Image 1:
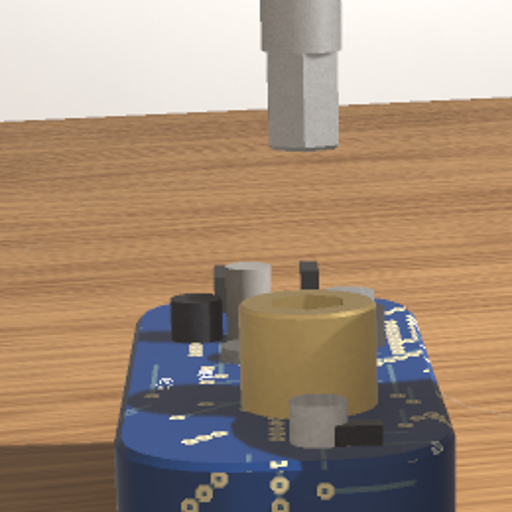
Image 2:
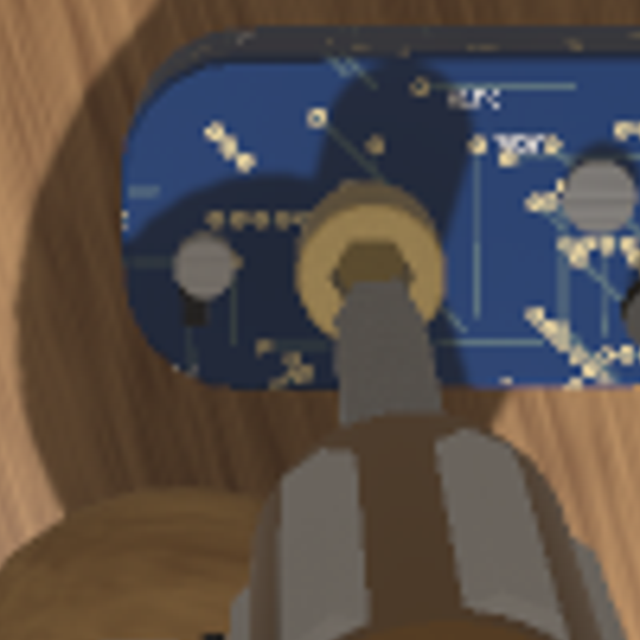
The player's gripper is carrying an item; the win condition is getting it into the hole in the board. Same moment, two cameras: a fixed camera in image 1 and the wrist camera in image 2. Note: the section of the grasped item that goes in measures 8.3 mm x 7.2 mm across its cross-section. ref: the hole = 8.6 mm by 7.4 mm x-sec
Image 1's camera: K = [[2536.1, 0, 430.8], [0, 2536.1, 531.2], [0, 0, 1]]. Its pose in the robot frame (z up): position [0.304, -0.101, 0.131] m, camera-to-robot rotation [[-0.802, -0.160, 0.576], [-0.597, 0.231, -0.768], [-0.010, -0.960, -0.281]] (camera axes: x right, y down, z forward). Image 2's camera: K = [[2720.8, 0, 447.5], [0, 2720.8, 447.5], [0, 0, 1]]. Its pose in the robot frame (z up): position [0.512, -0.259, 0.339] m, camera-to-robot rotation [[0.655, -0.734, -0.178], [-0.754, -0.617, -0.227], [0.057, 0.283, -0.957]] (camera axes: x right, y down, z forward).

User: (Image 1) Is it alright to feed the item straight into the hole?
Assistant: Yes. It's lined up and straight, so push it straight in.
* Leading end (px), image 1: (303, 147)
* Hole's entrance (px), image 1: (307, 301)
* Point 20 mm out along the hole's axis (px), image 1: (302, 110)
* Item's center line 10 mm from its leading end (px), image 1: (301, 49)
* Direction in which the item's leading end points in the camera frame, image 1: [0.01, 0.96, 0.28]
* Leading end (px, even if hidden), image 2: (378, 316)
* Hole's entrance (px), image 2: (372, 277)
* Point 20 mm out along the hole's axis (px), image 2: (379, 326)
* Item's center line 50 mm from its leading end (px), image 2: (400, 476)
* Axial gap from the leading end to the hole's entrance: 16.2 mm
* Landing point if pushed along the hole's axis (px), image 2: (373, 277)
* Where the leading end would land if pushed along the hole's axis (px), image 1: (307, 301)
